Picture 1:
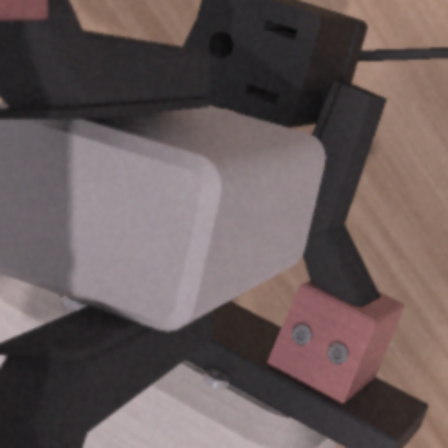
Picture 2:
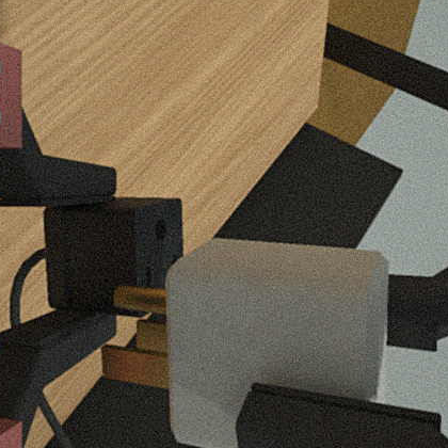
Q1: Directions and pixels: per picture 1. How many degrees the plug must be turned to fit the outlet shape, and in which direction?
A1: 3° clockwise

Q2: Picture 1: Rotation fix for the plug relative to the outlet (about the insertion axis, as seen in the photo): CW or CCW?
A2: CW

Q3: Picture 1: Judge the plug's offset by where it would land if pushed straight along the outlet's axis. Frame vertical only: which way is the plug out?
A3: Toward the bottom

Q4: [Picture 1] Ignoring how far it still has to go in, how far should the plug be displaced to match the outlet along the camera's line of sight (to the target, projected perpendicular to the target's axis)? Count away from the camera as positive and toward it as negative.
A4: +2.4 mm

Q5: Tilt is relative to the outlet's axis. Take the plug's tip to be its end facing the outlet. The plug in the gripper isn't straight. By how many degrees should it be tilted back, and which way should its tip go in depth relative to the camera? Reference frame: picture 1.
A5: 2°, tip toward the camera

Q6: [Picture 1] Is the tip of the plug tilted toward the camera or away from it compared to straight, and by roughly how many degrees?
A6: Away from the camera, 2°

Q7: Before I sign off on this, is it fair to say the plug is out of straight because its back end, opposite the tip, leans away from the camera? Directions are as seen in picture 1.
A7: No
